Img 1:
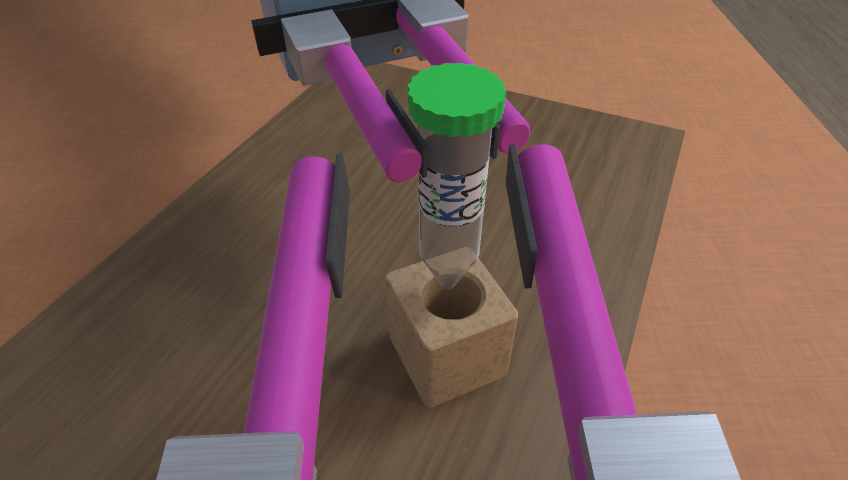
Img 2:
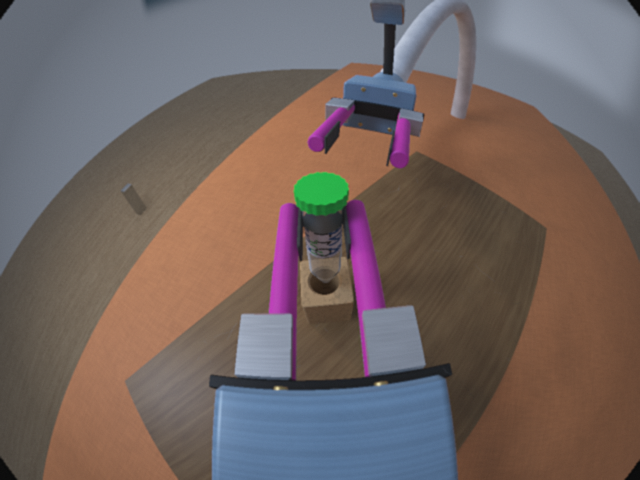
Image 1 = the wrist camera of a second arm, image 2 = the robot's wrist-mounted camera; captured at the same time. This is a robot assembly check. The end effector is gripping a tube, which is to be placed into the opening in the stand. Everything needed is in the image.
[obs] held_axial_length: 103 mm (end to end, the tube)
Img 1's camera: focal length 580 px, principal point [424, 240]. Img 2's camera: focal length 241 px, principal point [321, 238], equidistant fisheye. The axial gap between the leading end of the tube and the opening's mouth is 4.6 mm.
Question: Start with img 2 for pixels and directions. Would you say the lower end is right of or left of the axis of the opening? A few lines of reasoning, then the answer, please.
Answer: Lower end at [325, 280], opening at [324, 280]
Gap along the axis ≈ 4.6 mm
Pushed straight in, it lands at [326, 282]
Its miss has a component of 1.1 px right
Scale that way ≈ 1.08 px/mm
Offset = 1.1 / 1.08 = 1.0 mm
So: Right

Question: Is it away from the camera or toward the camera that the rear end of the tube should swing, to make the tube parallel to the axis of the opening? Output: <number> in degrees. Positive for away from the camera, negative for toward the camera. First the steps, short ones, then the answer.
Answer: Lower end at [325, 280]
50 mm back along its center line: [324, 244]
If it were straight, that would be at [323, 247]
The difference has a component of 2.2 px away from the camera
At about 1.08 px/mm, that's 2.2 / 1.08 = 2.0 mm
Its rear end leans asin(2.0 / 50) = 2° that way, so its lower end points toward the camera
So: -2

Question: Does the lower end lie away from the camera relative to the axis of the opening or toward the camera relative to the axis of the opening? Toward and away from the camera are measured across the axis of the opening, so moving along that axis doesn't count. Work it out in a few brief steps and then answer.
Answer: Img 2: lower end at [325, 280], opening at [324, 280]
Img 1: lower end at [447, 283], opening at [451, 293]
Let g be the gap along the axis, d the offset away from img 2's camera, and s the offset to the right in img 2
s ≈ 1.0 mm
In img 2 it looks 0.2 mm out along the axis: 0.48 g + 0.88 d = 0.2
In img 1 it looks 4.1 mm out along the axis: 0.65 g - 0.67 d - 0.36 s = 4.1
Solving: g = 4.5 mm, d = -2.3 mm
So: Toward
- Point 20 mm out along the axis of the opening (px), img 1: [453, 263]
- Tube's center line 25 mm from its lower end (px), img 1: [449, 247]
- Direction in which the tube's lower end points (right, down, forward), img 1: [0.00, 0.68, 0.73]
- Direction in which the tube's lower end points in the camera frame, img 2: [0.04, 0.66, 0.75]
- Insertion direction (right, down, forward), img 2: [0.06, 0.63, 0.78]
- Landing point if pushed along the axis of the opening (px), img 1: [447, 290]
